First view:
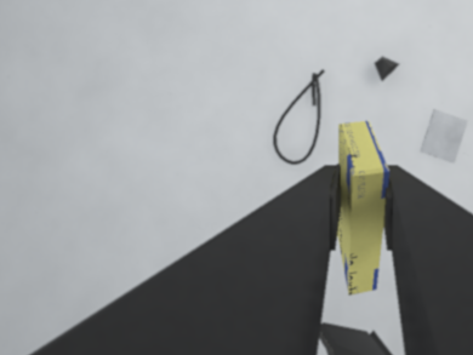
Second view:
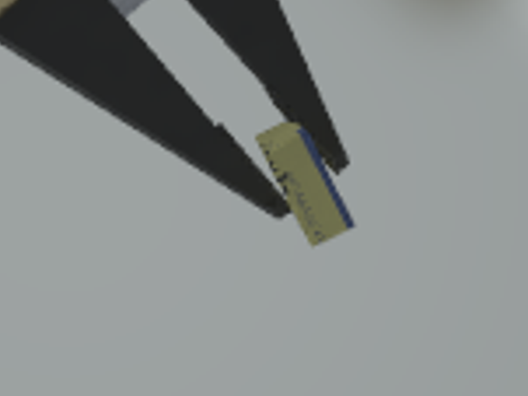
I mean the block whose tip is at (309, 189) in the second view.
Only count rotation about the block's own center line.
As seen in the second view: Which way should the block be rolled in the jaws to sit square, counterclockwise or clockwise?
Counterclockwise
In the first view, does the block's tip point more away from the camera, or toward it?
Away
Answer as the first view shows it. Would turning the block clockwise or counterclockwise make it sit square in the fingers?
Clockwise
